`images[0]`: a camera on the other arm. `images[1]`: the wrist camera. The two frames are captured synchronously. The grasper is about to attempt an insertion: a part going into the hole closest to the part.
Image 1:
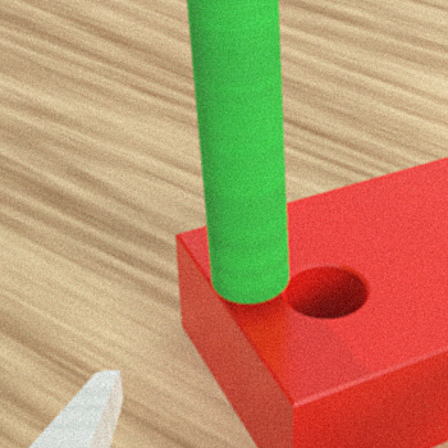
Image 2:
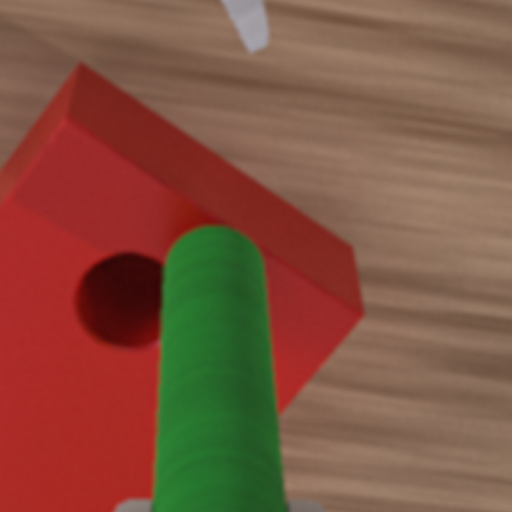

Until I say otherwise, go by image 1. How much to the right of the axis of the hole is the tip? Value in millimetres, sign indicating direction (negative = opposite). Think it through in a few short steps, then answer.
Tip at [250, 282], hole at [325, 289]
Gap along the axis ≈ 1.4 mm
Pushed straight in, it lands at [251, 289]
Its miss has a component of 74.9 px left
Scale that way ≈ 7.08 px/mm
Offset = 74.9 / 7.08 = 10.6 mm
So: -10.6
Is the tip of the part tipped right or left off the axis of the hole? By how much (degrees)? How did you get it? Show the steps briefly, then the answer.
Tip at [250, 282]
30 mm back along its center line: [239, 99]
If it were straight, that would be at [246, 96]
The difference has a component of 6.6 px left
At about 7.98 px/mm, that's 6.6 / 7.98 = 0.8 mm
Its back end leans asin(0.8 / 30) = 2° that way, so its tip points right
So: 2° right
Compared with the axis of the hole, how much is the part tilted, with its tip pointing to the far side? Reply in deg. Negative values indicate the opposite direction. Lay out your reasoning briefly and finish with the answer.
If it were straight, the part would be seen about 51° from end-on
It's seen about 50° from end-on
Its back end leans 51 - 50 = 1° to the near side, so its tip points to the far side
So: 1
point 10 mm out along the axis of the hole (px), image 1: [327, 233]
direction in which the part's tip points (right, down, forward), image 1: [0.00, 0.83, 0.56]
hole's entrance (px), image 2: [129, 302]
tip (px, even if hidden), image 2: [214, 268]
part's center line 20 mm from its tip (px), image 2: [216, 351]
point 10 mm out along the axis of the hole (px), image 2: [125, 345]
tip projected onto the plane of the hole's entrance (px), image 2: [214, 263]
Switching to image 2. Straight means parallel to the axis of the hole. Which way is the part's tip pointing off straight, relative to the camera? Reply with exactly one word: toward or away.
away
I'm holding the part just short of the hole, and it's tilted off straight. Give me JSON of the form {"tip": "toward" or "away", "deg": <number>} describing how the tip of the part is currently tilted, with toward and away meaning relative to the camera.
{"tip": "away", "deg": 2}
